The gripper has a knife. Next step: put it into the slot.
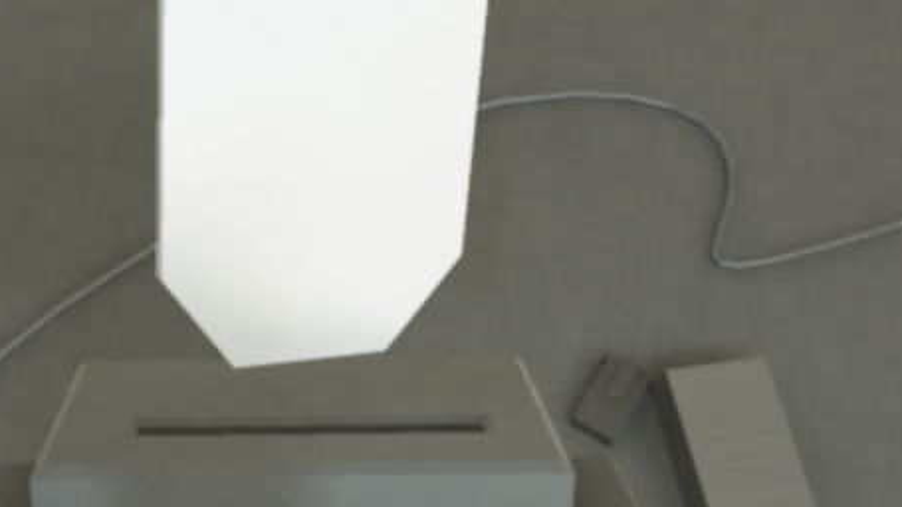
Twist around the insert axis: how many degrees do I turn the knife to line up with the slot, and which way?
27°, clockwise
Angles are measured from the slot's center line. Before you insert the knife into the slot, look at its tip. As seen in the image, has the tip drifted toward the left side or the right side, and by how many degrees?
The left side, 4 degrees
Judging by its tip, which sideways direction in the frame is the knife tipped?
Left
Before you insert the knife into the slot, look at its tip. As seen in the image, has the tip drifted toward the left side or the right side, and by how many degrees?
The left side, 4 degrees
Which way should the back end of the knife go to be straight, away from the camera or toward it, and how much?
Away from the camera, 2 degrees.
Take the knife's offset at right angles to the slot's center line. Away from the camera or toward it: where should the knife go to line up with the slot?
Toward it
